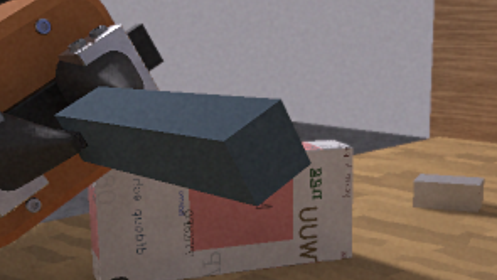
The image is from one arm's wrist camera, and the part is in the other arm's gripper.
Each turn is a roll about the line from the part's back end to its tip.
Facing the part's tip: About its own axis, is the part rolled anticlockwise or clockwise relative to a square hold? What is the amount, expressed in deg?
1° clockwise

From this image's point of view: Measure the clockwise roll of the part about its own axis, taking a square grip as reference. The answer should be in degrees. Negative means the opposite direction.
1

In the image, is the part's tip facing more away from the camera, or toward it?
Toward

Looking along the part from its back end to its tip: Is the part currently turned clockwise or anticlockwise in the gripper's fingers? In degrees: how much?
1° anticlockwise

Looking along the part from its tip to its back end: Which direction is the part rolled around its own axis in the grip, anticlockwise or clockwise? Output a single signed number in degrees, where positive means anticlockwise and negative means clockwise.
-1
